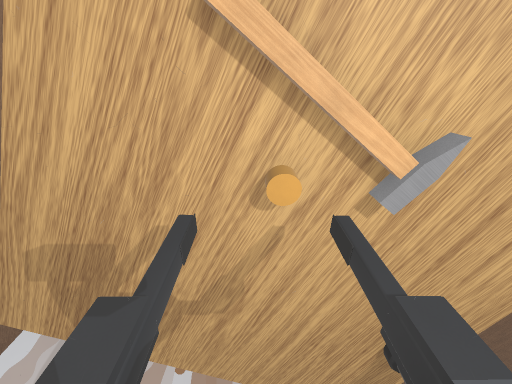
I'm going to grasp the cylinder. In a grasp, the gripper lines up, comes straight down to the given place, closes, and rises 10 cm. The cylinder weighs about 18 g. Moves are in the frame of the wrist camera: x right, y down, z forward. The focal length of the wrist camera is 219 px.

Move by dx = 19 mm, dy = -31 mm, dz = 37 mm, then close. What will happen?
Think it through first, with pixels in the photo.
Open fingertips: (226, 184) and (337, 185)
Their height above the table: 12 mm
Way in: clear.
The fingers overlap it by 12 mm from their tips.
Width at the pads: 32 mm
Once gripped, the pads press on it head-on.
Weight: about 18 g
Center of mass: (282, 185), 0 mm horizontally from the middle of where it's gripped
The pads can hold that.
Answer: It's held firmly, and lifts cleanly.

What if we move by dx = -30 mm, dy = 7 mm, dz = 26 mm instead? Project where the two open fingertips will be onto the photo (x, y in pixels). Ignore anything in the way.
(171, 226) and (289, 226)

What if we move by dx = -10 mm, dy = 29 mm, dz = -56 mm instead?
(149, 292) and (348, 292)
